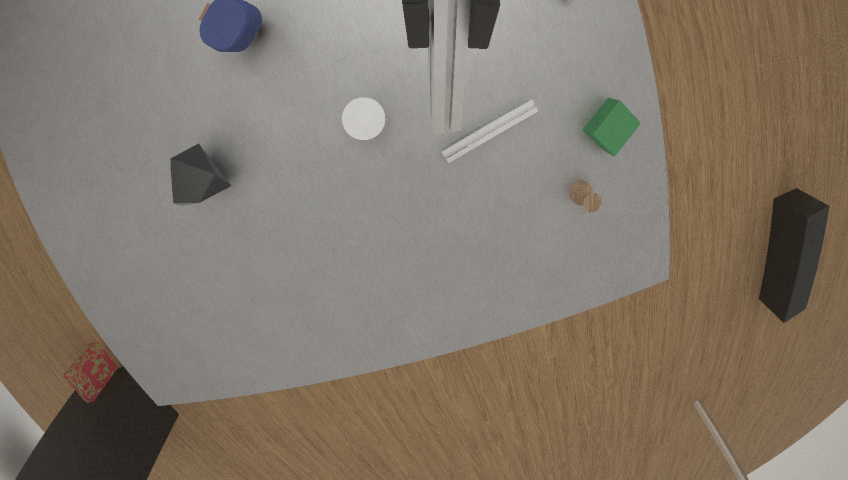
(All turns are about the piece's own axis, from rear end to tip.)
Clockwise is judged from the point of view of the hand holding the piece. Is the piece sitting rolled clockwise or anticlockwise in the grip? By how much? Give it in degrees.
anticlockwise, 11 degrees
